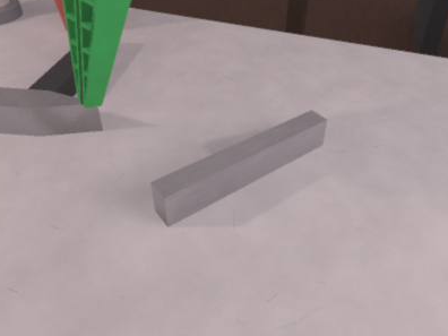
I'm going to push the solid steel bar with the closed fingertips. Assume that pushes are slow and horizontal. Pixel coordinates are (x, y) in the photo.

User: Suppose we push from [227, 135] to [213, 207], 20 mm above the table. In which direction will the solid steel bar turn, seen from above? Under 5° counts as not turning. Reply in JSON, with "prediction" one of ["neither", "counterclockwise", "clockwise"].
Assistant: {"prediction": "counterclockwise"}
